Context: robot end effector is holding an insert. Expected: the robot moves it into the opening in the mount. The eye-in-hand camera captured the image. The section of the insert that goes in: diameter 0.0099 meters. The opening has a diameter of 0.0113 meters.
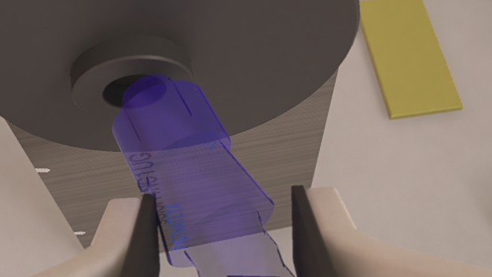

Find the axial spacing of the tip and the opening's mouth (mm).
2.5 mm

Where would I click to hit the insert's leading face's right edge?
(169, 82)

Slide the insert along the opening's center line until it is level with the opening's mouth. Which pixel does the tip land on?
(145, 79)

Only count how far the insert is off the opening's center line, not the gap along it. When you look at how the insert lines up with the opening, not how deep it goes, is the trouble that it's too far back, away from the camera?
No

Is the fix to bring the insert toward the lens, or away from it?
Away from the lens, 3.8 mm.

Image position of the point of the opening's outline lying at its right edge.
(165, 88)

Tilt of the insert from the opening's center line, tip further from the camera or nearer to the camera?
Further

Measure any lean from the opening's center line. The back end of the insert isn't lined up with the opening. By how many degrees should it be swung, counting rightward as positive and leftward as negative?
-16.1°

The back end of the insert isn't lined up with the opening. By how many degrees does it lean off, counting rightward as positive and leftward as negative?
+16.1°

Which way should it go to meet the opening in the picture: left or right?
Left

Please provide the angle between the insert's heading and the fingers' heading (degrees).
48.7 degrees

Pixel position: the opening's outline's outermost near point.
(132, 75)

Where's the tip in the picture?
(146, 91)

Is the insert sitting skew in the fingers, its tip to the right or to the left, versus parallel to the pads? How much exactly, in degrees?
Left, 24.5 degrees

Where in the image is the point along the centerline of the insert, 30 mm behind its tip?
(221, 231)

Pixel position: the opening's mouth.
(134, 92)

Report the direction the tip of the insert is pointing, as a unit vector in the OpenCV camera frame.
[-0.49, -0.72, 0.49]

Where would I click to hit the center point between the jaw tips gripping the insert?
(225, 227)
